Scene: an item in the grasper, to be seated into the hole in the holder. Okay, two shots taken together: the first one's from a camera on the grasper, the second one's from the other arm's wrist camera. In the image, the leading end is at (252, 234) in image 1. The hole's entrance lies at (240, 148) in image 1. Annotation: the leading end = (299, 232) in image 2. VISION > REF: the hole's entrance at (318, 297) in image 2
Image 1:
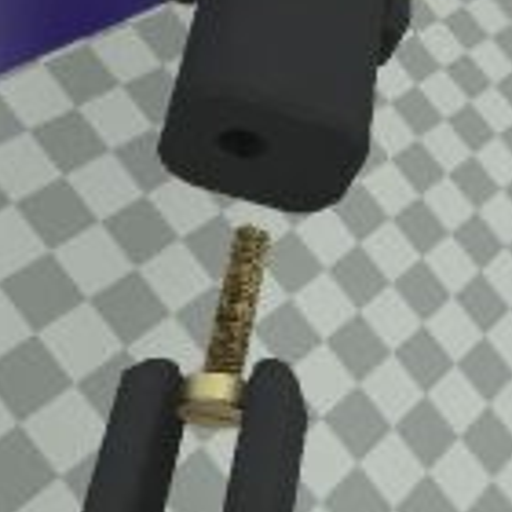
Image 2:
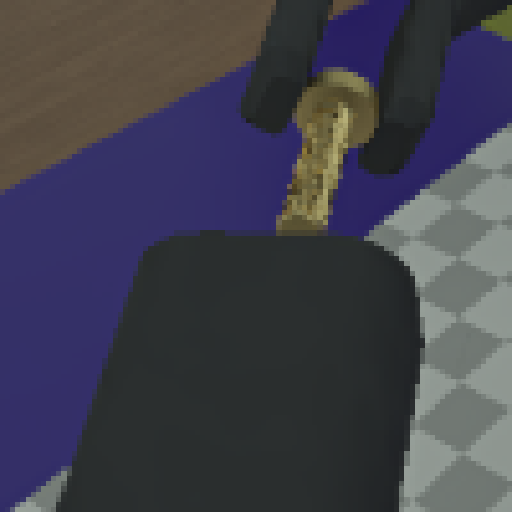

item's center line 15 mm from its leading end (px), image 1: (223, 368)
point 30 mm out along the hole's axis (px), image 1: (188, 398)
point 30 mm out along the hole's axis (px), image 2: (372, 53)
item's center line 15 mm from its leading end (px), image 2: (331, 129)
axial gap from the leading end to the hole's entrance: 9.1 mm
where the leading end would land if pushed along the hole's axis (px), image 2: (279, 314)
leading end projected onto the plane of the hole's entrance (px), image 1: (264, 168)
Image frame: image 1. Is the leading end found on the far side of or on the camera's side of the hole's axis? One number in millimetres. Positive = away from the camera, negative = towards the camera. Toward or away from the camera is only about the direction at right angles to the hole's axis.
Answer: +2.8
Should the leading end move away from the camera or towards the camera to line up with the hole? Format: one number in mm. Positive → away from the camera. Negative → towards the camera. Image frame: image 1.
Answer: -2.8
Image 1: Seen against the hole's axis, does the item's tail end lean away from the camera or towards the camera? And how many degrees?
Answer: away, 8°
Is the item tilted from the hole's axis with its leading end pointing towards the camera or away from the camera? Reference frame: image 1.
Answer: towards
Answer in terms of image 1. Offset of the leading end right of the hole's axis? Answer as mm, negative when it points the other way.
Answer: +3.0
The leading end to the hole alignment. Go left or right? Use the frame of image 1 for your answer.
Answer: left
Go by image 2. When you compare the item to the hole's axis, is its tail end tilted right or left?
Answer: right
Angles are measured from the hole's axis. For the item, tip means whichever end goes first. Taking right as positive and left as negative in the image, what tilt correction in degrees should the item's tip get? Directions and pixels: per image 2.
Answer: 2°
